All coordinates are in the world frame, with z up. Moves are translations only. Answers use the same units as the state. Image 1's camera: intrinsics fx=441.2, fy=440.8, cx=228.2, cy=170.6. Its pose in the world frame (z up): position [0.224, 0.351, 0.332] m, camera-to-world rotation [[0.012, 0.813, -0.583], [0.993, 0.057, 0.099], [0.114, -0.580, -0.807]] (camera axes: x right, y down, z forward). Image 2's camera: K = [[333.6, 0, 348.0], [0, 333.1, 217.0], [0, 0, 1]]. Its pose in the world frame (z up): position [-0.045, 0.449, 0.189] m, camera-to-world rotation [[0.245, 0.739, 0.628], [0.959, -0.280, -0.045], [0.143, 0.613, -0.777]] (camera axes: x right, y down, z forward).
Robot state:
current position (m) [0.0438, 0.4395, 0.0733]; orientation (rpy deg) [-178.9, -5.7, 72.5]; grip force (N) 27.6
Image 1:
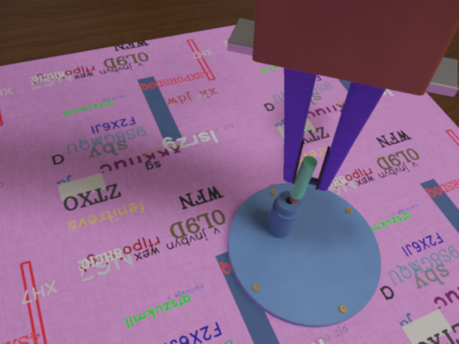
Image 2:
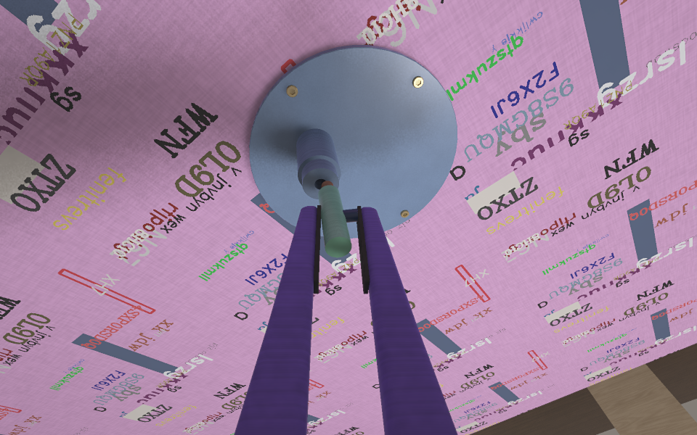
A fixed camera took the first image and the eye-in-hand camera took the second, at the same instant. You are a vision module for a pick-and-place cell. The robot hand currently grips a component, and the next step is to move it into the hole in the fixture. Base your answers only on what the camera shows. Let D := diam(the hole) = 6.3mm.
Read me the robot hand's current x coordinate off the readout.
0.0438
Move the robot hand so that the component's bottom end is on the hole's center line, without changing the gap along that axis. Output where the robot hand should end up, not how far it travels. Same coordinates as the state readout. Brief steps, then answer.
Now at [0.0438, 0.4395, 0.0733]
Move by [-0.0005, -0.0030, 0.0000]
x: 0.0438 - 0.0005 = 0.0433
y: 0.4395 - 0.0030 = 0.4365
z: 0.0733 + 0.0000 = 0.0733
Answer: [0.0433, 0.4365, 0.0733]
